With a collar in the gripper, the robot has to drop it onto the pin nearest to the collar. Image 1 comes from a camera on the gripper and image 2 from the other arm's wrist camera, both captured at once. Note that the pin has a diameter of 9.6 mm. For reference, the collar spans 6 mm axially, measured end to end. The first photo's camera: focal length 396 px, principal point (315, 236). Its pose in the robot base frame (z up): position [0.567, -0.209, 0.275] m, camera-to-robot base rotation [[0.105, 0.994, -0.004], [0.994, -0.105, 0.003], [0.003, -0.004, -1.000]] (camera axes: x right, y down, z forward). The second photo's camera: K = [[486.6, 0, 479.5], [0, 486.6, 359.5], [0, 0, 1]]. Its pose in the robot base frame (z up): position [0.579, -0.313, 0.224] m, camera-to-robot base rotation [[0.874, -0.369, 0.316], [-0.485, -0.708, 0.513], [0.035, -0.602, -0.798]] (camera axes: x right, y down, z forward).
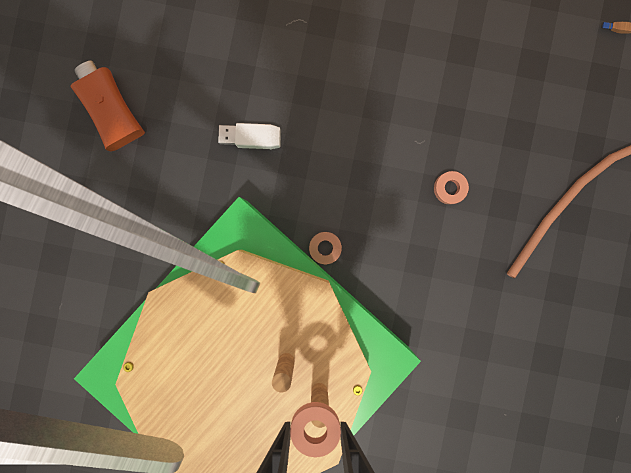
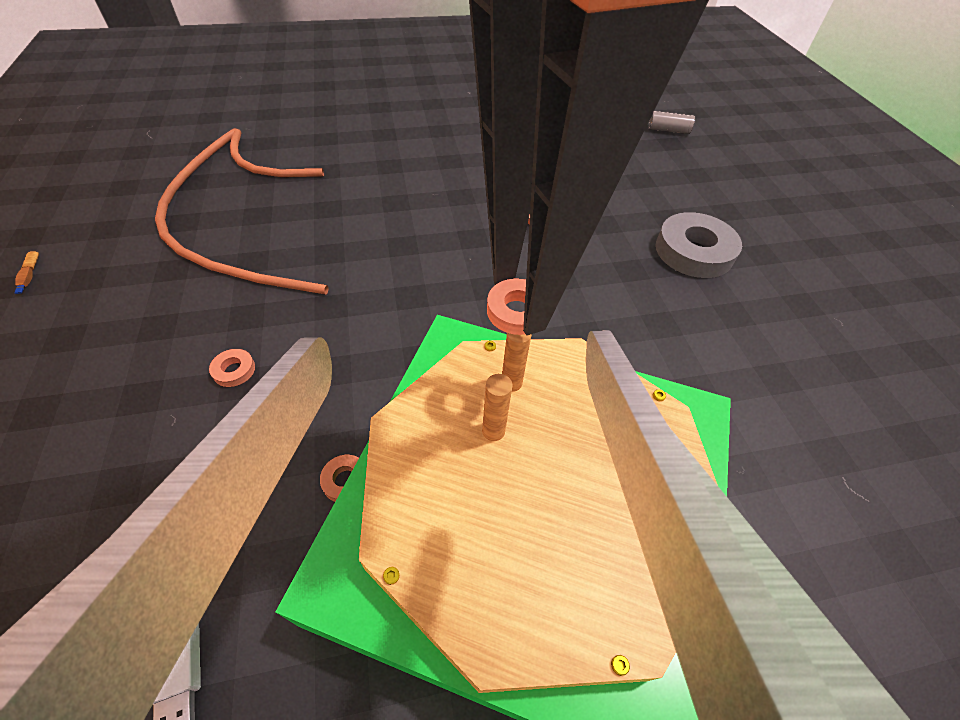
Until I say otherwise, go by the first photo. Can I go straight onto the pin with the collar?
No. Shift the collar 2.3 mm right and 3.7 mm away from the camera. Then slide it straight on.
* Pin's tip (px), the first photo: (320, 417)
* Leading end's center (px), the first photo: (315, 426)
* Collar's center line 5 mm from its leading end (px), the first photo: (315, 431)
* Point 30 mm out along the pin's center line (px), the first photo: (321, 450)
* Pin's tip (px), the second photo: (519, 333)
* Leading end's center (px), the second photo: (517, 311)
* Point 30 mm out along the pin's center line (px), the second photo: (528, 276)
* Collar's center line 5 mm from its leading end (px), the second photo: (519, 301)
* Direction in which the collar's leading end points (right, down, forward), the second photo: [-0.04, 0.60, 0.80]
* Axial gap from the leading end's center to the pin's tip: 16.2 mm
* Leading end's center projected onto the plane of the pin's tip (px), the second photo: (513, 340)
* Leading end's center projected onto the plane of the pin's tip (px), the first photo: (315, 410)
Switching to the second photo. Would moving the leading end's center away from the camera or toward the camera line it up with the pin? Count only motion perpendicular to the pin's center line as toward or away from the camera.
Away
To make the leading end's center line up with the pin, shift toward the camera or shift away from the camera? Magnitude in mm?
Away, 4.0 mm
